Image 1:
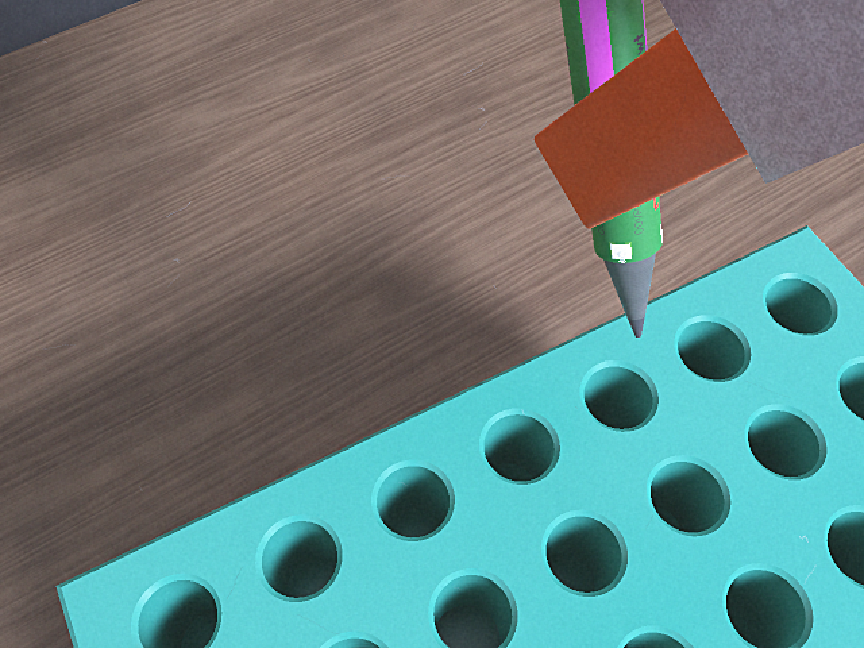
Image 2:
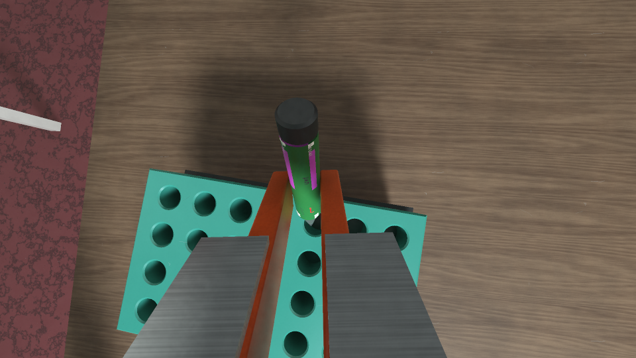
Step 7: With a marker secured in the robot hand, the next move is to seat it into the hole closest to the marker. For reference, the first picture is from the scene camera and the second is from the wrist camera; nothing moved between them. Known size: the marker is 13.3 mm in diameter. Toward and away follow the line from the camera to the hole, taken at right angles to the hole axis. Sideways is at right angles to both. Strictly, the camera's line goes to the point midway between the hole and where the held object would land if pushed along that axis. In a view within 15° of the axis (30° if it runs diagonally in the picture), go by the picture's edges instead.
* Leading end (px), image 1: [638, 335]
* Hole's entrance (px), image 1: [619, 395]
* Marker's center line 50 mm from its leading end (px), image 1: [614, 119]
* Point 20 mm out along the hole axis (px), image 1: [637, 357]
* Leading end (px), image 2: [311, 224]
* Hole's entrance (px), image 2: [315, 223]
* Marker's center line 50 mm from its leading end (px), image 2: [305, 183]
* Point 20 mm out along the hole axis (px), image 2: [312, 226]
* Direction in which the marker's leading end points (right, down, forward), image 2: [0.03, 0.52, 0.86]
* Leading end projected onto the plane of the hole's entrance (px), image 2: [315, 220]
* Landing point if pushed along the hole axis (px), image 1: [613, 389]
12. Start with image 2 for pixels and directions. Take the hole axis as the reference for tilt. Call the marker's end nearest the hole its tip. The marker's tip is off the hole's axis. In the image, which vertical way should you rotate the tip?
Up
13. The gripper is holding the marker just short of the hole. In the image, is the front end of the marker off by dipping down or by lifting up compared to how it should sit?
down
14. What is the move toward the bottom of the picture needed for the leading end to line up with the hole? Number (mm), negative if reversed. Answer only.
2
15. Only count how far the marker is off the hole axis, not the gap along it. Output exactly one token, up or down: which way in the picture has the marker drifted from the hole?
up
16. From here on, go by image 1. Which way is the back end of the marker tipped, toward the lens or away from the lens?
Away from the lens
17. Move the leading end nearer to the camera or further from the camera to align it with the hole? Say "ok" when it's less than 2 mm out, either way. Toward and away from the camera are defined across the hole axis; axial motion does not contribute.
ok
